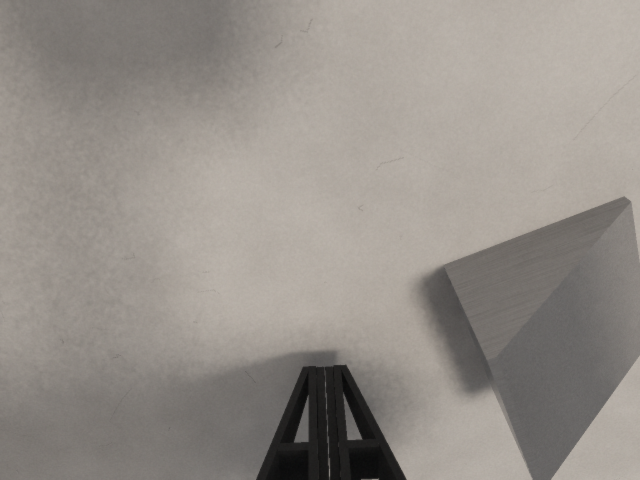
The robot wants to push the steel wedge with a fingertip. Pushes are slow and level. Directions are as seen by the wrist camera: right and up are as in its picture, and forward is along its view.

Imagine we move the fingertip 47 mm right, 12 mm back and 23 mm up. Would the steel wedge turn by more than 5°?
Yes

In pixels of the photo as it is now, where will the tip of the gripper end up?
[506, 299]
